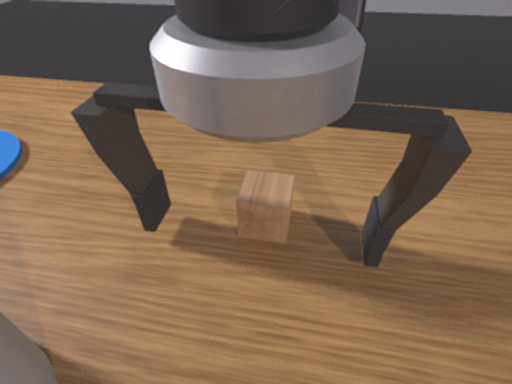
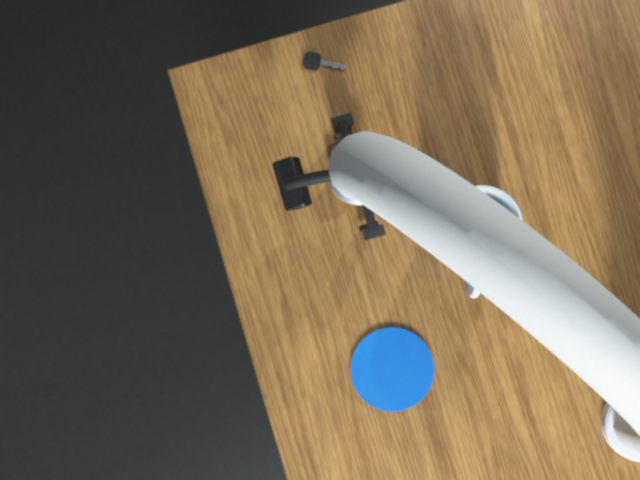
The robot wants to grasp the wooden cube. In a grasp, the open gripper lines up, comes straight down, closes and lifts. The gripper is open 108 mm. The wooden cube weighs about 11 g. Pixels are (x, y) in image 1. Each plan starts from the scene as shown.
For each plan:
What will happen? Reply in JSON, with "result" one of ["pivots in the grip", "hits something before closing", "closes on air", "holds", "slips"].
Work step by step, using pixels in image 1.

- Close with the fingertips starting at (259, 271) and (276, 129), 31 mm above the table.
Way in: clear.
Between the pads: nothing. They close 4 mm short of it.
Answer: {"result": "closes on air"}

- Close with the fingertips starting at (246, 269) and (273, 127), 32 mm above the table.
Way in: clear.
Between the pads: nothing. They close 6 mm short of it.
Answer: {"result": "closes on air"}

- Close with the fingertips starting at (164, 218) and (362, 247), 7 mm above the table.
Way in: clear.
The fingers overlap it by 20 mm from their tips.
Width at the pads: 26 mm
Once gripped, the pads press on it head-on.
Weight: about 11 g
Center of mass: (266, 206), 11 mm horizontally from the middle of where it's gripped
The pads can hold that.
Answer: {"result": "holds"}

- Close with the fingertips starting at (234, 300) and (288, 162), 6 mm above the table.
Way in: clear.
The fingers overlap it by 21 mm from their tips.
Width at the pads: 28 mm
Once gripped, the pads press on it head-on.
Weight: about 11 g
Center of mass: (266, 206), 1 mm horizontally from the middle of where it's gripped
The pads can hold that.
Answer: {"result": "holds"}

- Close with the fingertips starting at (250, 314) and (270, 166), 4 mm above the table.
Way in: clear.
The fingers overlap it by 23 mm from their tips.
Width at the pads: 26 mm
Once gripped, the pads press on it head-on.
Weight: about 11 g
Center of mass: (266, 206), 1 mm horizontally from the middle of where it's gripped
The pads can hold that.
Answer: {"result": "holds"}

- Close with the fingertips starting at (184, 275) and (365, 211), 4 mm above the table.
Way in: clear.
The fingers overlap it by 23 mm from their tips.
They meet a corner or a slope.
That's too steep for friction to hold.
Answer: {"result": "slips"}

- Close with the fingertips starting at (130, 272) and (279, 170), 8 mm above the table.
Way in: clear.
The fingers overlap it by 18 mm from their tips.
They meet a corner or a slope.
That's too steep for friction to hold.
Answer: {"result": "slips"}
